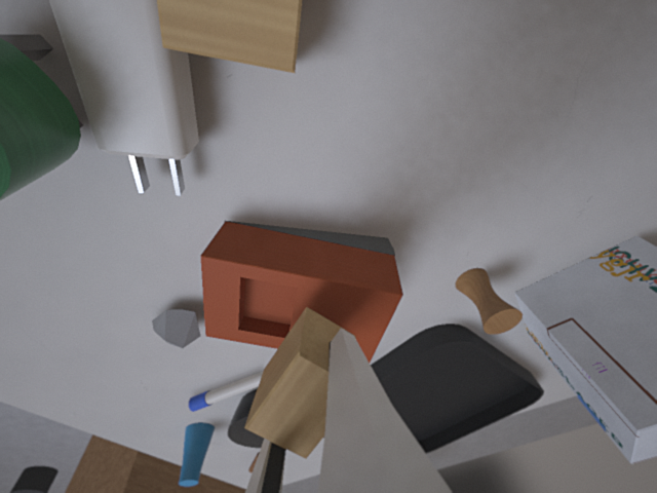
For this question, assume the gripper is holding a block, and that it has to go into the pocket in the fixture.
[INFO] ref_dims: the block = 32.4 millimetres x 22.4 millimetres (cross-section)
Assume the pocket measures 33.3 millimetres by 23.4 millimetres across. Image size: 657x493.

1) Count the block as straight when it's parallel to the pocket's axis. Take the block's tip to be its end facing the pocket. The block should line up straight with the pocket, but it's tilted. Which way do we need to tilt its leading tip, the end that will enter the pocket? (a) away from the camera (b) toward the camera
b
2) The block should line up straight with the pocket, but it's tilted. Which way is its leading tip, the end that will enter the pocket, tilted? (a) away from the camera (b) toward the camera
a
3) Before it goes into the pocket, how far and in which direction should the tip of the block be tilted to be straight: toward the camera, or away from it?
20° toward the camera
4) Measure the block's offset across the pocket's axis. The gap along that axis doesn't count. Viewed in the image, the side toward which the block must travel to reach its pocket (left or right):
Left
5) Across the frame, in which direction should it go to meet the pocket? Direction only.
left
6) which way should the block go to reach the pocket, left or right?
left
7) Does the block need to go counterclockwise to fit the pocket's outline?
Yes
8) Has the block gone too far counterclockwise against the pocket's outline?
No
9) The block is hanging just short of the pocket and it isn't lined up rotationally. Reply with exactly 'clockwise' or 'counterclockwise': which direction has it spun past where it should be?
clockwise
